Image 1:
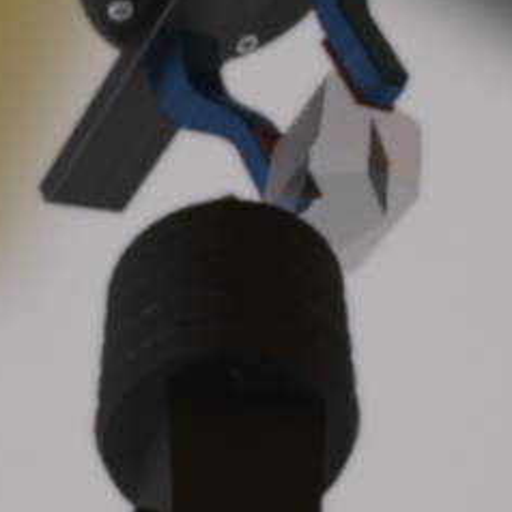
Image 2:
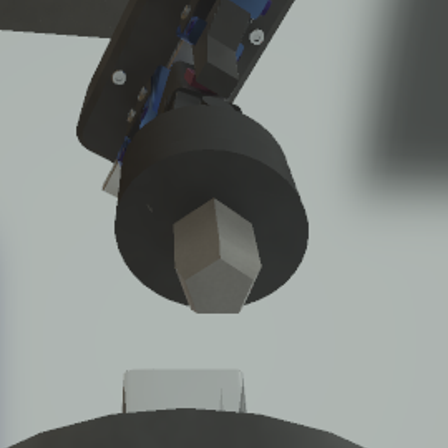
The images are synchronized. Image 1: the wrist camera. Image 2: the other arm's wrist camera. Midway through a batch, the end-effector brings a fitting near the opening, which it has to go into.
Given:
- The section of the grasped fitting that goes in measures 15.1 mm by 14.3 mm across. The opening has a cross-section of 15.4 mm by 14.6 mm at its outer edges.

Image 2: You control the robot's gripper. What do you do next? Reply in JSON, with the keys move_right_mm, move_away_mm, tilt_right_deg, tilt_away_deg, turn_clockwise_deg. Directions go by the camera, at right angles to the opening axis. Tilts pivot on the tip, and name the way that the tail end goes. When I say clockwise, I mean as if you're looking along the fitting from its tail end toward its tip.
{"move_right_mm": -7.4, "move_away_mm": 15.9, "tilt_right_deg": 1, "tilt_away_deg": -9, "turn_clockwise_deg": 18}
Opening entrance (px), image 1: x=338, y=208
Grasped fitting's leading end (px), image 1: x=224, y=224
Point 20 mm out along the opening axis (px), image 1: x=331, y=278
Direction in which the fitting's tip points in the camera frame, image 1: [-0.01, -0.71, 0.71]
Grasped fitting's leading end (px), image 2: x=219, y=289
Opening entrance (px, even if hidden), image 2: x=182, y=404
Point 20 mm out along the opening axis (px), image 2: x=180, y=325
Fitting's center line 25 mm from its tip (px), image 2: x=210, y=222
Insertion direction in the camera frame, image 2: [0.02, 0.71, -0.70]
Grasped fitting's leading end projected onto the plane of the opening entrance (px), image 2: x=223, y=338
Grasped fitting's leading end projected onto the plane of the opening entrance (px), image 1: x=233, y=185

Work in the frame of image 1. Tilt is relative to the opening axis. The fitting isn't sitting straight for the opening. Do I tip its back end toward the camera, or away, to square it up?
Toward

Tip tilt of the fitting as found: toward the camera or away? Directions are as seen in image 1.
As found, the tip is tilted 3.6° toward the camera.

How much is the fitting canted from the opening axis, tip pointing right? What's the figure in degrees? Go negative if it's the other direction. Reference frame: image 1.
-8.1

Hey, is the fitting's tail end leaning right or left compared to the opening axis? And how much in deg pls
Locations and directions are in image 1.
Right, 8.1 degrees
